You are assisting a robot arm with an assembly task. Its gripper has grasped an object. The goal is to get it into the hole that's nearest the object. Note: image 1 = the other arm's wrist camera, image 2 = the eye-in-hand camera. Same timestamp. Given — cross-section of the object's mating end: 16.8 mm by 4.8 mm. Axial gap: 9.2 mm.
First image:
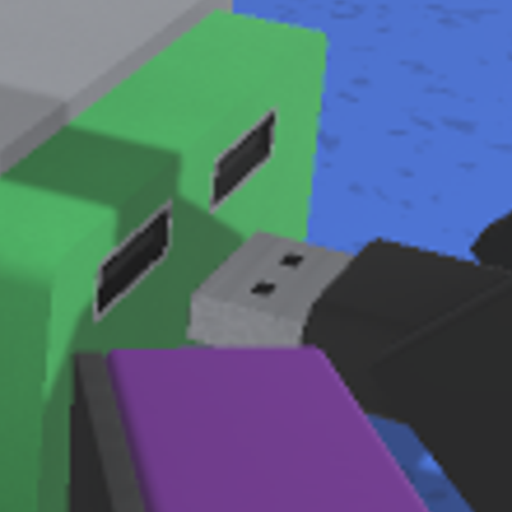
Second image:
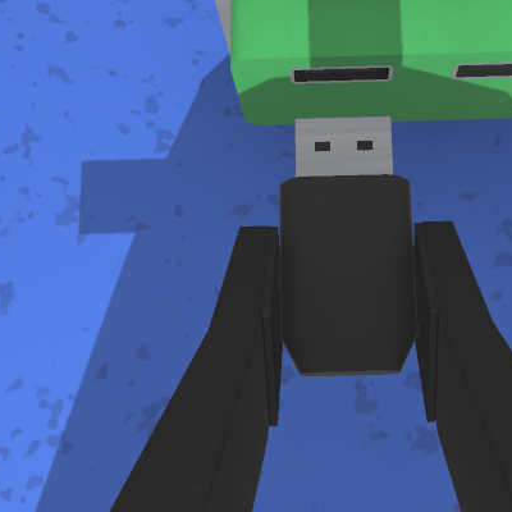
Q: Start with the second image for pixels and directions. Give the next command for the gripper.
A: It's lined up and straight, so slide it straight in.
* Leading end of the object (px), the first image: (221, 282)
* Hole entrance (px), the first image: (133, 259)
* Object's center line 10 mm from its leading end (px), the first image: (321, 309)
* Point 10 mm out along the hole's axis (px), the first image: (230, 284)
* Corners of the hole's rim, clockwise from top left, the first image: (99, 267), (170, 204), (165, 251), (96, 316)
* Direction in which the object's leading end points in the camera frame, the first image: [-0.85, -0.21, 0.49]
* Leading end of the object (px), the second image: (342, 121)
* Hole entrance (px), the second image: (341, 74)
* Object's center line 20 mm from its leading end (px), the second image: (346, 230)
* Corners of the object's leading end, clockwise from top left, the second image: (294, 117), (390, 115), (389, 125), (296, 127)
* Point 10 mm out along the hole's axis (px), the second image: (343, 126)
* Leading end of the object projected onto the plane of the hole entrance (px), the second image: (341, 74)
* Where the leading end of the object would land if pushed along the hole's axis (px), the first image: (133, 259)
